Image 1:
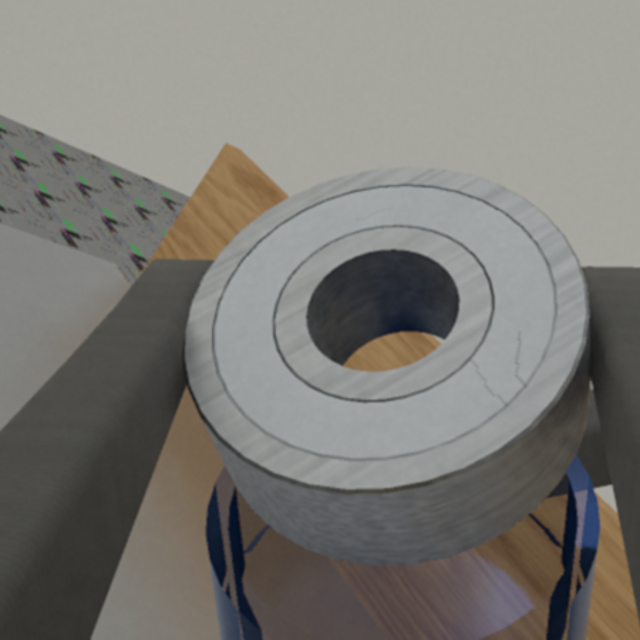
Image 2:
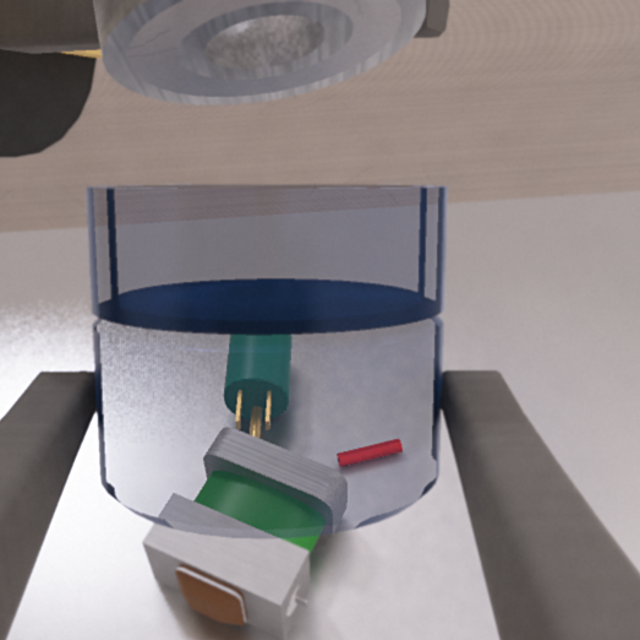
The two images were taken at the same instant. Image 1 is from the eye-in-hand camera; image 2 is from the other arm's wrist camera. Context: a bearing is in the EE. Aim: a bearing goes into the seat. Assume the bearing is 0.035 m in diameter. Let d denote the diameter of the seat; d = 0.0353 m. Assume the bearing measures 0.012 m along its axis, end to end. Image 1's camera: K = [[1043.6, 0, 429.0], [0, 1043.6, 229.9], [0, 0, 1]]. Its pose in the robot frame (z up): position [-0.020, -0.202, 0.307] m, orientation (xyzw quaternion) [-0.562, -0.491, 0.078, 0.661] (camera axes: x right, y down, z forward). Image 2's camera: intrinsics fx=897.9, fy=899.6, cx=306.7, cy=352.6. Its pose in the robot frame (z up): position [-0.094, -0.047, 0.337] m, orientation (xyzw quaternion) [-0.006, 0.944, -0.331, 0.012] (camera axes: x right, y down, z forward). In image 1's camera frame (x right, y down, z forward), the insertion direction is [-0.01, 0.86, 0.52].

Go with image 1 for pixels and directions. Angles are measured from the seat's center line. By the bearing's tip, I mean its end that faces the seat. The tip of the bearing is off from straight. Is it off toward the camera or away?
away

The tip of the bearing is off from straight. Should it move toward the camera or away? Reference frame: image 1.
toward
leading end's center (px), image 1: [402, 388]
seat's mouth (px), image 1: [403, 503]
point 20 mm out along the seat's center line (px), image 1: [402, 346]
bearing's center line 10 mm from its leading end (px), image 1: [386, 323]
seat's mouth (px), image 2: [267, 186]
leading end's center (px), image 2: [265, 44]
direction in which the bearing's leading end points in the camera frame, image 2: [0.17, 0.98, -0.06]
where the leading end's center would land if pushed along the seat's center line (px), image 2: [267, 186]
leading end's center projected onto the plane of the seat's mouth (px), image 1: [403, 504]

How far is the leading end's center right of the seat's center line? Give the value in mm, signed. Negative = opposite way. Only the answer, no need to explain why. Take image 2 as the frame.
-0.1
